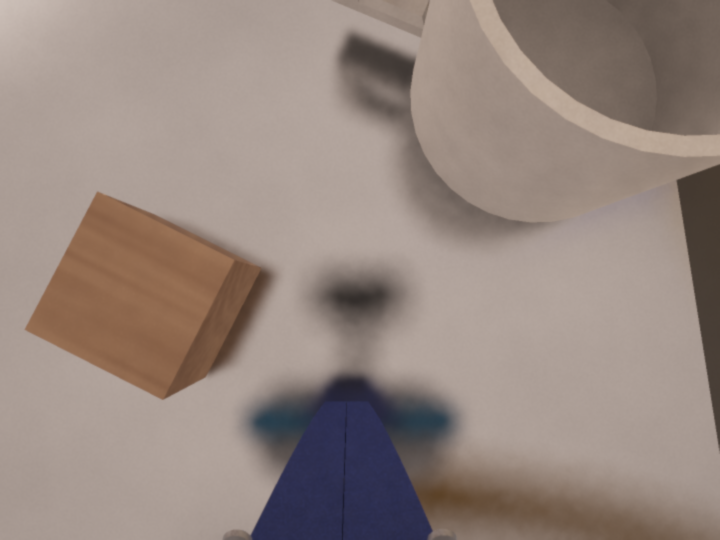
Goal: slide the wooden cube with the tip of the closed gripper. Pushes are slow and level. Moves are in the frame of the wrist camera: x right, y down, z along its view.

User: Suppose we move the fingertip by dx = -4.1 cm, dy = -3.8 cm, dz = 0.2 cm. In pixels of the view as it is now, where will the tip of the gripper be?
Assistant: [193, 265]

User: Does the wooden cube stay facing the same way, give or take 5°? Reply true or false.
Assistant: false

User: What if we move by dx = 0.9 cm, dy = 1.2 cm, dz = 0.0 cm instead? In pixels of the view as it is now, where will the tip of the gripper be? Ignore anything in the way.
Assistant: [382, 455]
